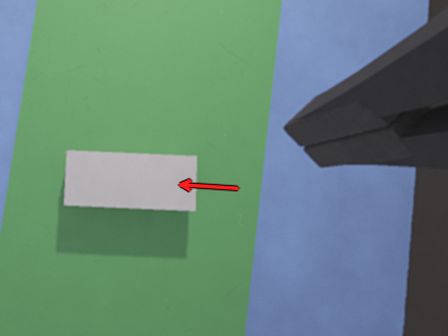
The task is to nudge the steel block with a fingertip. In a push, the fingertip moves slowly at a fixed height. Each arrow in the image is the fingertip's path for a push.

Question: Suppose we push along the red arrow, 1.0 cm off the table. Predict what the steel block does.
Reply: It slides along with almost no turn.
